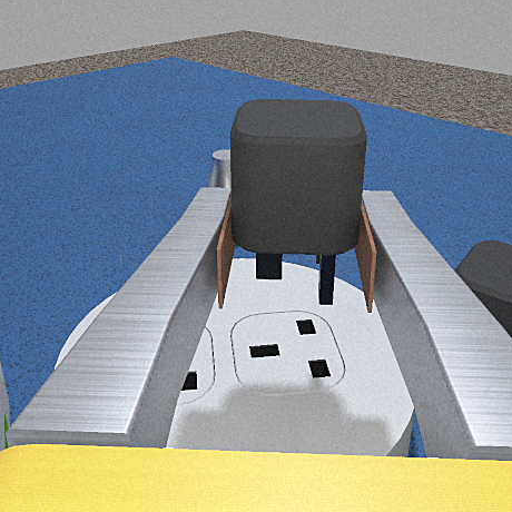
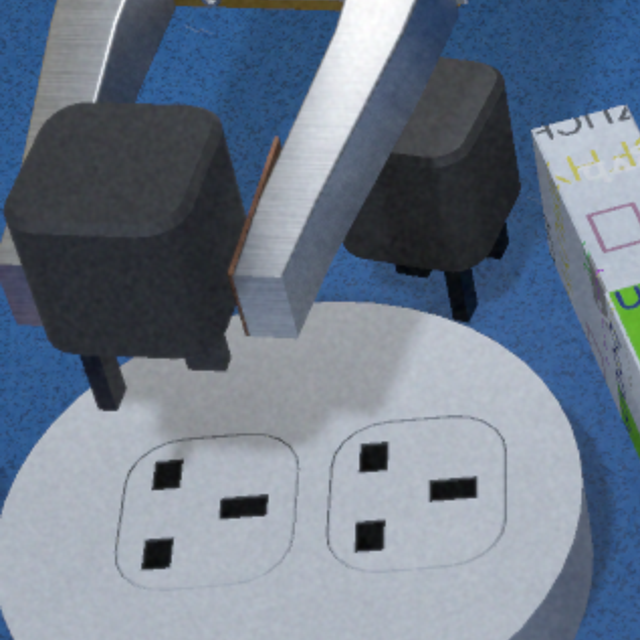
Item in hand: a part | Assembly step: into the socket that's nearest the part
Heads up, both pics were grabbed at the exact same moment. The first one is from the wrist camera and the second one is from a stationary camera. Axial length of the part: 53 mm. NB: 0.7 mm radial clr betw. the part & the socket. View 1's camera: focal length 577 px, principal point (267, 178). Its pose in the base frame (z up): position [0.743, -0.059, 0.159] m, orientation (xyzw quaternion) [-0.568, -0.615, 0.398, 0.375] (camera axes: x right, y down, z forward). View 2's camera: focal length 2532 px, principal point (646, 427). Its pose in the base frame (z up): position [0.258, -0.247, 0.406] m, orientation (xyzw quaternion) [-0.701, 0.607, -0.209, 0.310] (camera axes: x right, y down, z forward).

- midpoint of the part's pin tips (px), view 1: (293, 277)
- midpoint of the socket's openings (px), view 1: (285, 348)
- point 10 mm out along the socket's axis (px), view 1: (286, 325)
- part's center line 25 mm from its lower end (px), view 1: (295, 206)
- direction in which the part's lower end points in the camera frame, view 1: [-0.01, 0.92, 0.40]
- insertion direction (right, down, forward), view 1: [-0.01, 0.92, 0.40]
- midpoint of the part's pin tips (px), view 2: (174, 363)
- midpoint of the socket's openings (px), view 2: (207, 509)
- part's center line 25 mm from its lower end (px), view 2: (146, 271)
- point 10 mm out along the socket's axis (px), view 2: (197, 477)
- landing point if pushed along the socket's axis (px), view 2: (210, 481)
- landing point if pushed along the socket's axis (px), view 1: (290, 364)
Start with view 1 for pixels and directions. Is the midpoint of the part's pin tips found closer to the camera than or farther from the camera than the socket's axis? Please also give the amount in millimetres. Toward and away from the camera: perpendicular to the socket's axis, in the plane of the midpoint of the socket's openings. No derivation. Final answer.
7.9 mm closer
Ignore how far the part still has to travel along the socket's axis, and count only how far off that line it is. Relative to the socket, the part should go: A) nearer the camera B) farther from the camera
B
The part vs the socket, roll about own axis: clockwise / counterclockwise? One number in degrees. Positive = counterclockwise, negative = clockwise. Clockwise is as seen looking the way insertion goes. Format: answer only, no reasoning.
-11
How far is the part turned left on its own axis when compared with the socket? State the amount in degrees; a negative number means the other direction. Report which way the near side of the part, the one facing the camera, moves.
+11
